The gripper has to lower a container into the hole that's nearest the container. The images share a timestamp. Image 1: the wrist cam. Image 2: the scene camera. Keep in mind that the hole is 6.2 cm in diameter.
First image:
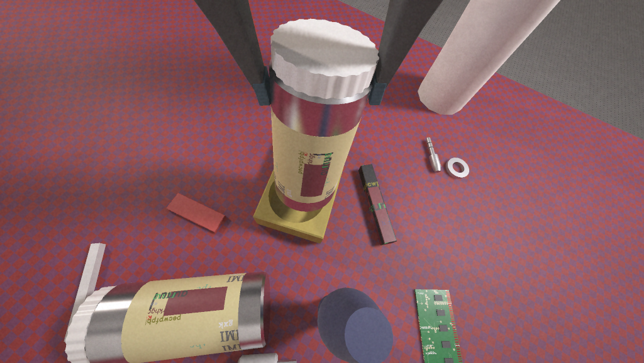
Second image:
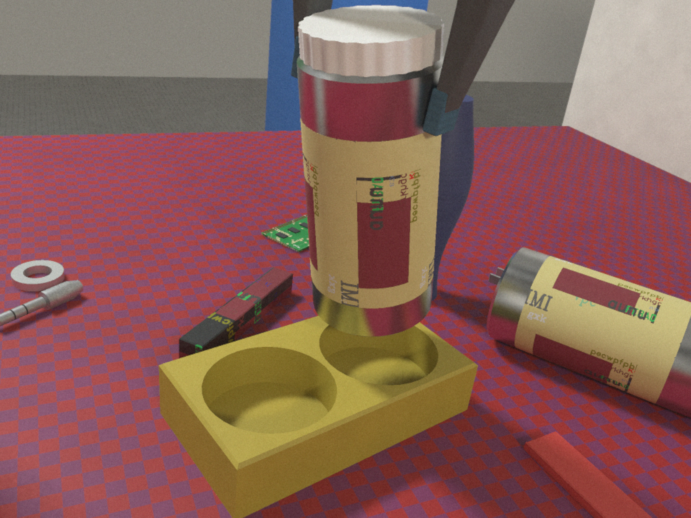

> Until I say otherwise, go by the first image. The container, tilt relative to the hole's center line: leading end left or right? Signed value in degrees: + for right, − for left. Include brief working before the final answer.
Leading end at (305, 185)
50 mm back along its center line: (310, 153)
If it were straight, that would be at (307, 161)
The difference has a component of 2.5 px right
At about 1.23 px/mm, that's 2.5 / 1.23 = 2.0 mm
Its tail end leans asin(2.0 / 50) = 2° that way, so its leading end points left
So: -2
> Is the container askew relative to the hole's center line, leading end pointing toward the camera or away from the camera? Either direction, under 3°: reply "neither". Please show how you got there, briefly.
If it were straight, the container would be seen about 23° from end-on
It's seen about 33° from end-on
Its tail end leans 33 - 23 = 10° away from the camera, so its leading end points toward the camera
So: toward
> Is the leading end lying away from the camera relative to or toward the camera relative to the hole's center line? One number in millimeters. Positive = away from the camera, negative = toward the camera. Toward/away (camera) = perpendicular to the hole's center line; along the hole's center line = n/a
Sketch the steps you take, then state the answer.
The first image: leading end at (305, 185), hole at (297, 194)
The second image: leading end at (372, 300), hole at (378, 346)
Let g be the gap along the axis, d the offset away from the first image's camera, and s the offset to the right in the first image
s ≈ 7.5 mm
In the first image it looks 9.3 mm out along the axis: 0.35 g + 0.93 d - 0.04 s = 9.3
In the second image it looks 22.1 mm out along the axis: 0.82 g - 0.49 d + 0.28 s = 22.1
Solving: g = 24.9 mm, d = 0.9 mm
So: 0.9
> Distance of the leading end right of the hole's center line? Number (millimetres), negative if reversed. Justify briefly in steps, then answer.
Leading end at (305, 185), hole at (297, 194)
Gap along the axis ≈ 24.9 mm
Pushed straight in, it lands at (304, 194)
Its miss has a component of 6.8 px right
Scale that way ≈ 0.92 px/mm
Offset = 6.8 / 0.92 = 7.4 mm
So: 7.4
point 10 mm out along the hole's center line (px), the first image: (297, 191)
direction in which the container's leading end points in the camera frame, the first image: [-0.14, 0.55, 0.82]
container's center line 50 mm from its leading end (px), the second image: (371, 214)
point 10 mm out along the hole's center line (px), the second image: (381, 330)
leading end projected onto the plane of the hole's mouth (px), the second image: (366, 341)
